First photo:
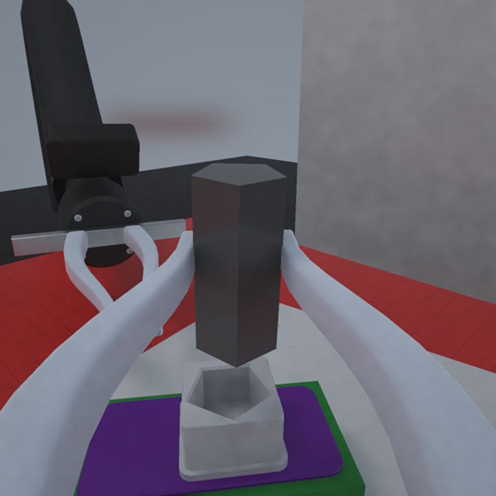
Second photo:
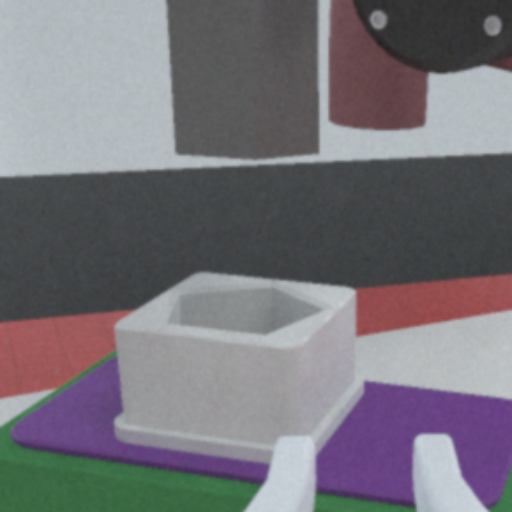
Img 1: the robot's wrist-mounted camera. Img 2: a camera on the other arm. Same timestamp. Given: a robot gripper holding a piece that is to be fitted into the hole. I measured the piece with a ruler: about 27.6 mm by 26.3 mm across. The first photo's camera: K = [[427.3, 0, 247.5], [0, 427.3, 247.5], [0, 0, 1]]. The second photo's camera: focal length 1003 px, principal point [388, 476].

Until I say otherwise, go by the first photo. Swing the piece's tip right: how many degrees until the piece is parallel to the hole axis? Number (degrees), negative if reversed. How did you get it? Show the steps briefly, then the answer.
Tip at [236, 340]
50 mm back along its center line: [238, 205]
If it were straight, that would be at [234, 203]
The difference has a component of 4.0 px right
At about 3.23 px/mm, that's 4.0 / 3.23 = 1.2 mm
Its top leans asin(1.2 / 50) = 1° that way, so its tip points left
Answer: 1
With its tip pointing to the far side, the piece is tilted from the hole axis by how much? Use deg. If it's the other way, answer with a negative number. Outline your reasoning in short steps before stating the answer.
If it were straight, the piece would be seen about 57° from end-on
It's seen about 54° from end-on
Its top leans 57 - 54 = 3° to the near side, so its tip points to the far side
Answer: 3
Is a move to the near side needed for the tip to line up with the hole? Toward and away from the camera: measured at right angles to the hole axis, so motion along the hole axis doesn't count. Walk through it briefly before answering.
The first photo: tip at [236, 340], hole at [229, 387]
The second photo: tip at [245, 151], hole at [241, 305]
Let g be the gap along the axis, d the offset away from the first photo's camera, and s the offset to the right in the first photo
s ≈ 3.1 mm
In the first photo it looks 15.7 mm out along the axis: 0.78 g + 0.62 d - 0.01 s = 15.7
In the second photo it looks 29.7 mm out along the axis: 0.95 g - 0.27 d + 0.15 s = 29.7
Solving: g = 28.0 mm, d = -9.8 mm
Answer: no
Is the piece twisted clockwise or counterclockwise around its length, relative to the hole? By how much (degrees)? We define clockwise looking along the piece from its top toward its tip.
6° clockwise
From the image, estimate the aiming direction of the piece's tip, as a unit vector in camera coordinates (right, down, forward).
[-0.02, 0.91, 0.40]
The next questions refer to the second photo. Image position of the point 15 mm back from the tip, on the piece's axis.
[242, 69]
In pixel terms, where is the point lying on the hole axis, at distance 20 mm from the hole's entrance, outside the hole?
[237, 204]
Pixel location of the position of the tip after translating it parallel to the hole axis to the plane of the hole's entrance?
[251, 290]
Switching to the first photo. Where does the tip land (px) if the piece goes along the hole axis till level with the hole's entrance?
[237, 404]
